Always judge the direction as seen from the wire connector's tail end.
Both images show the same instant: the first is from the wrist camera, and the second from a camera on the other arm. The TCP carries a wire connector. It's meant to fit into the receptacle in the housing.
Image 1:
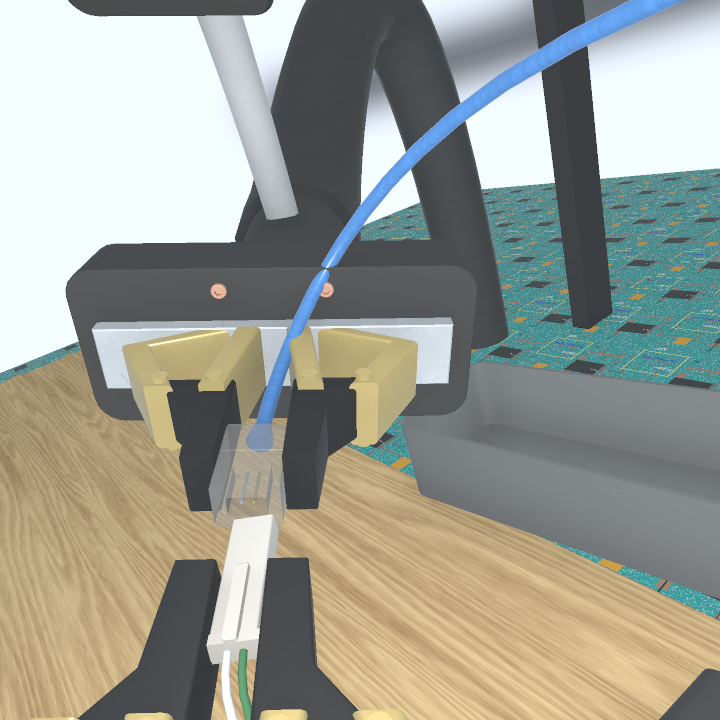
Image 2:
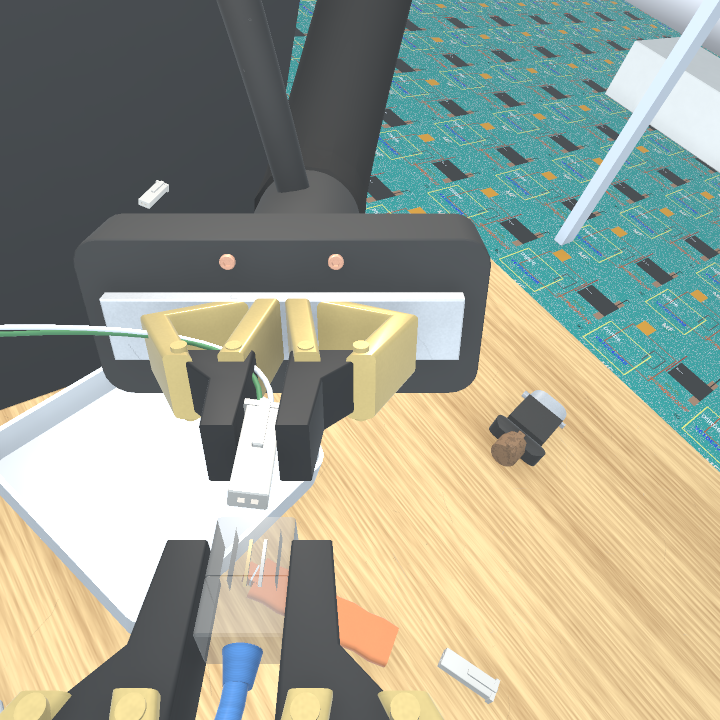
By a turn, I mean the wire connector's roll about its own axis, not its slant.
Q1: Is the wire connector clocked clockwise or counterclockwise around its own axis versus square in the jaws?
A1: counterclockwise
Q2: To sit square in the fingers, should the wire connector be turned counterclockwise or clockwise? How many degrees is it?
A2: clockwise, 10 degrees
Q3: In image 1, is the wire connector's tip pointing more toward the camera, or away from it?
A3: away
